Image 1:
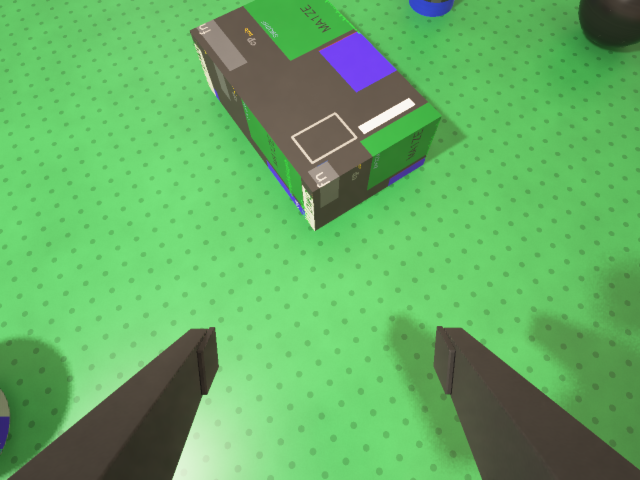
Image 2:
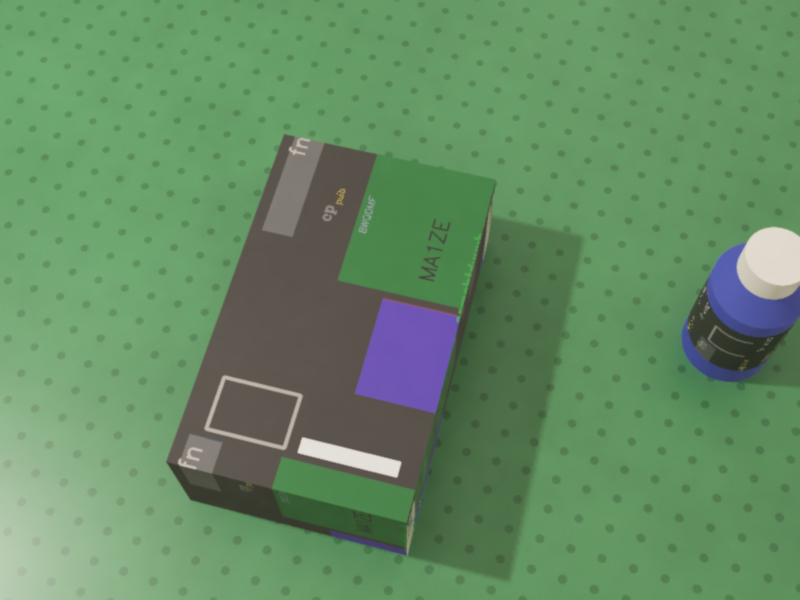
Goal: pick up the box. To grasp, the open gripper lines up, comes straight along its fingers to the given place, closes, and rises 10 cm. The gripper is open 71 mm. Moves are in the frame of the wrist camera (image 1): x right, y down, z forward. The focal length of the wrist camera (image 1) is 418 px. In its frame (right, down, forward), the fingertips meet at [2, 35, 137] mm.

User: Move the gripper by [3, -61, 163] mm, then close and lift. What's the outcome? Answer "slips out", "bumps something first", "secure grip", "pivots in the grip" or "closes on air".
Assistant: slips out

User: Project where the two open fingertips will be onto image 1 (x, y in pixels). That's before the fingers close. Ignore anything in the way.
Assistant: [278, 204] and [376, 203]

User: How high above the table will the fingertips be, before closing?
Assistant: 24 mm
